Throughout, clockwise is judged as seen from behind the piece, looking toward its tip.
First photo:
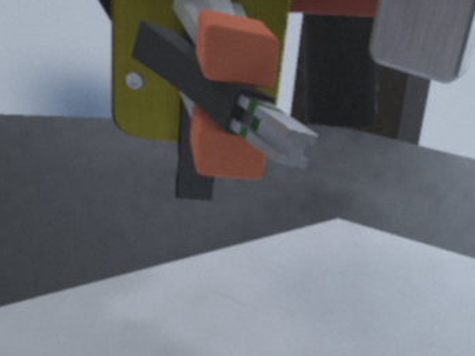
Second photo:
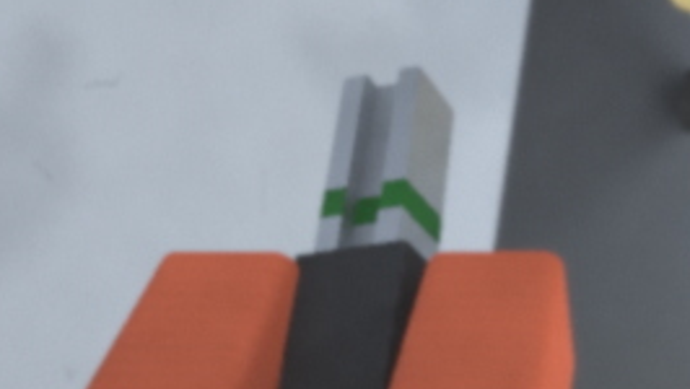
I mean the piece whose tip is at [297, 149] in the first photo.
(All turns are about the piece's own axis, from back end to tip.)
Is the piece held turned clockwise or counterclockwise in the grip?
counterclockwise
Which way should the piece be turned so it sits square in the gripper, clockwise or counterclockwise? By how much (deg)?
clockwise, 13°
